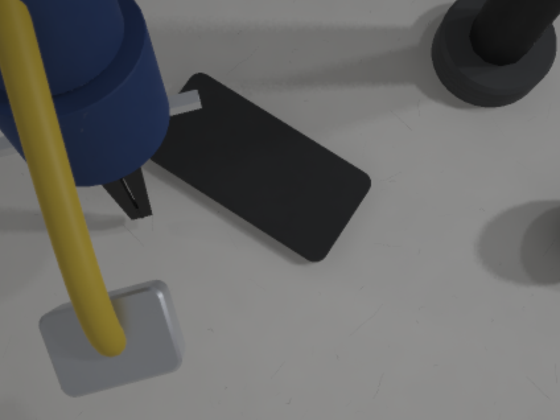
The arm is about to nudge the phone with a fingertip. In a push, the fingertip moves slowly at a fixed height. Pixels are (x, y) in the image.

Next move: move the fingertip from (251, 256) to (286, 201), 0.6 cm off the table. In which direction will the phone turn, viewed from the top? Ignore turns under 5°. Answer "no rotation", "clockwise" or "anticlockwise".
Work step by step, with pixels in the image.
In the image, it goes mostly up.
The center of mass is at (257, 166).
The push's line passes right of the center of mass.
Pushing up, right of the center of mass, turns it counterclockwise.
Answer: anticlockwise
